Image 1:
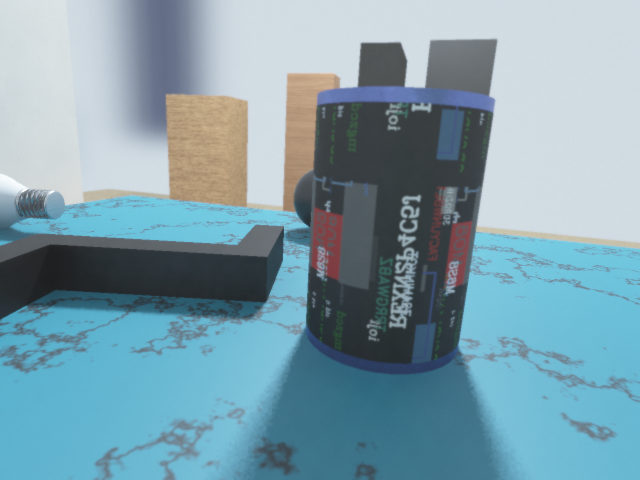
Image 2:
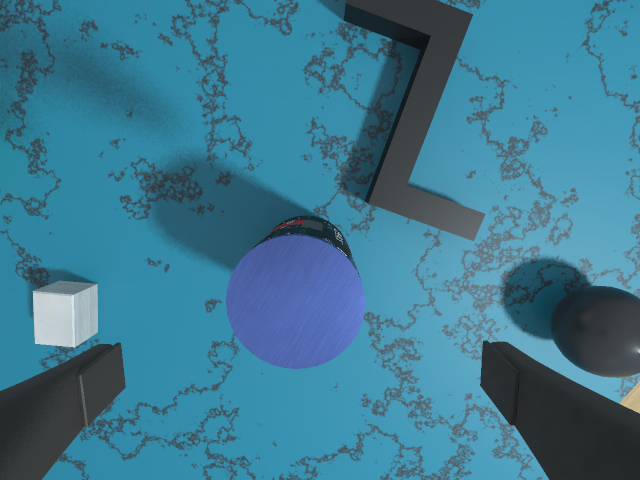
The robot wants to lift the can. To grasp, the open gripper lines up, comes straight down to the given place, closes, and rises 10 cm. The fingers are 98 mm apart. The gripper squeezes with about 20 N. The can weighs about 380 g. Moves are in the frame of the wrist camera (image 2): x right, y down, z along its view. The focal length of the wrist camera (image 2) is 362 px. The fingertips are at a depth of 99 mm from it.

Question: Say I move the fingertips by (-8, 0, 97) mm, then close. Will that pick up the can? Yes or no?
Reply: Yes

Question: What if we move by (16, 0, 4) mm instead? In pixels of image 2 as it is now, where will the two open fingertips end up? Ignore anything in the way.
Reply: (189, 359) and (532, 357)

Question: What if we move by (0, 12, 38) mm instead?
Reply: (178, 362) and (435, 361)

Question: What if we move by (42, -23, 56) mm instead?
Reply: (291, 267) and (520, 265)

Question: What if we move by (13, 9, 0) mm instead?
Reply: (171, 396) and (529, 395)

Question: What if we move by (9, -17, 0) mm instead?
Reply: (156, 304) and (513, 301)

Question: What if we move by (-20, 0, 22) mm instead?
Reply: (98, 342) and (390, 340)

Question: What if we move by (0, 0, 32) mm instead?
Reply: (171, 334) and (441, 332)
